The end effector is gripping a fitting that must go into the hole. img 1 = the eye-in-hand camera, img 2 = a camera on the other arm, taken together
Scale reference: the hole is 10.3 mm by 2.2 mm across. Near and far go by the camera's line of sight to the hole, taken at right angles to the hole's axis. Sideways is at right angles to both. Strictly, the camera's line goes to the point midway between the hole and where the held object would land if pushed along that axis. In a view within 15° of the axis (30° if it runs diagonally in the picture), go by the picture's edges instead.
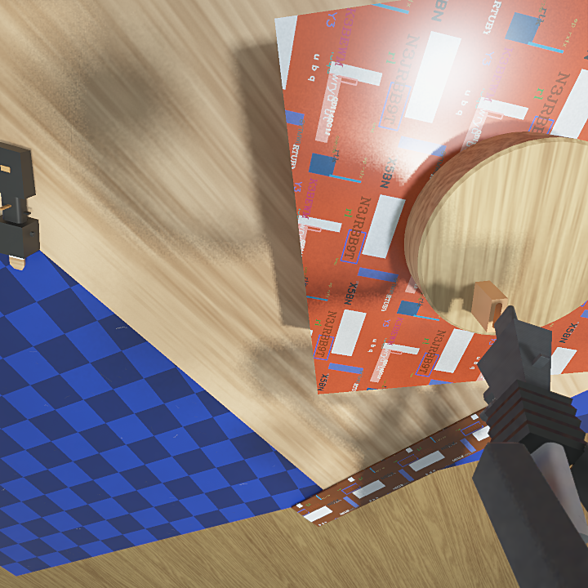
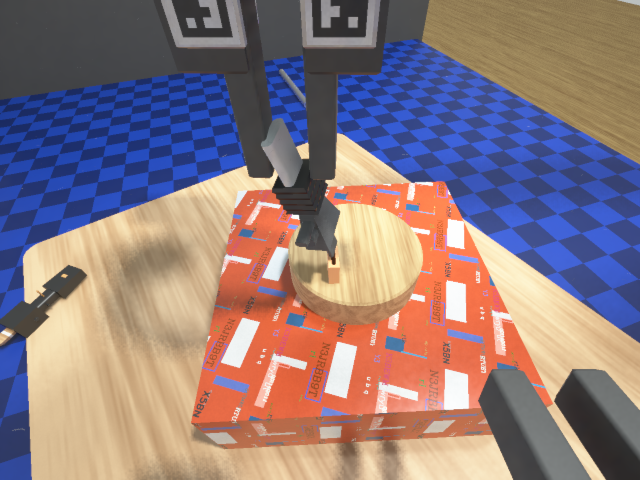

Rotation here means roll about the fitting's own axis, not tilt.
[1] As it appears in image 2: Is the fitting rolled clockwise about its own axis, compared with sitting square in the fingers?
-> Yes

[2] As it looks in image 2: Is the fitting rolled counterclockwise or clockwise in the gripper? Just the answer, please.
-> Clockwise
